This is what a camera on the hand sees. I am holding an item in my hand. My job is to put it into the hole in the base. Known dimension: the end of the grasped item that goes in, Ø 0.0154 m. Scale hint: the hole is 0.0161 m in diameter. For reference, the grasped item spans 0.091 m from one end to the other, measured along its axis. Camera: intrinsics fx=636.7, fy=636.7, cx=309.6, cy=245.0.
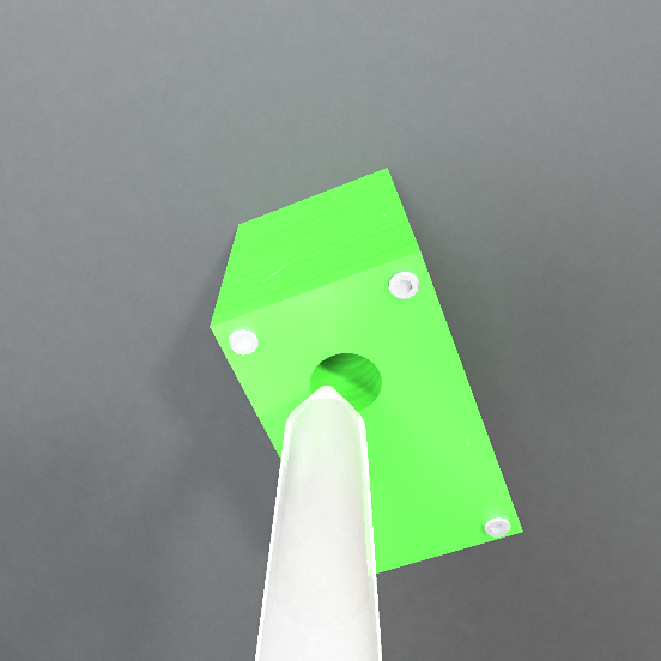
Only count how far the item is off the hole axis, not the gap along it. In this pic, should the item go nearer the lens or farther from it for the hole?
Farther

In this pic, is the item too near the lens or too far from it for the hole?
Too near

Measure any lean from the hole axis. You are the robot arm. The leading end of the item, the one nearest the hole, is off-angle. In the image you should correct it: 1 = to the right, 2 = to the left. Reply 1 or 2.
2

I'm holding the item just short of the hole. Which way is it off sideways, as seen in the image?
Left.

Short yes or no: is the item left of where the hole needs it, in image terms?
Yes

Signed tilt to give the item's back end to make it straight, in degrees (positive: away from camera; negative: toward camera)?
+4°

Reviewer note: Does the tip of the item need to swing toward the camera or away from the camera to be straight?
The tip needs to swing 4° toward the camera.

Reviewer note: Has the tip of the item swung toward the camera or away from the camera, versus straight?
The tip has swung 4° away from the camera.
